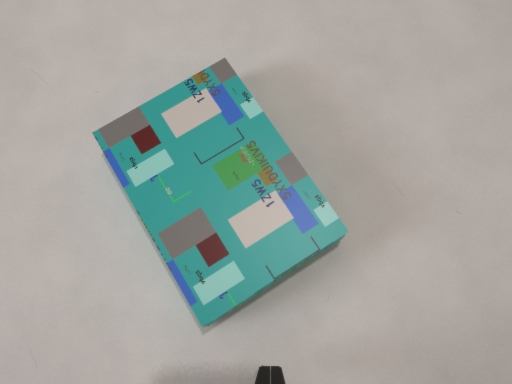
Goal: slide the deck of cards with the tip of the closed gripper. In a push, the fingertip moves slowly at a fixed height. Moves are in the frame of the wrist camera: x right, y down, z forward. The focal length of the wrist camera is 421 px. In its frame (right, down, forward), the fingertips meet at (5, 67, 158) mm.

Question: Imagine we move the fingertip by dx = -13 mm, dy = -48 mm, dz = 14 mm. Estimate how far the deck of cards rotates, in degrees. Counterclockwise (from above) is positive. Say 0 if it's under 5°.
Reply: 0

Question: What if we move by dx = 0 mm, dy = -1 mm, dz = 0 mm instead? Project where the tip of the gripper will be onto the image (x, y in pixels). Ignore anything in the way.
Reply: (270, 367)
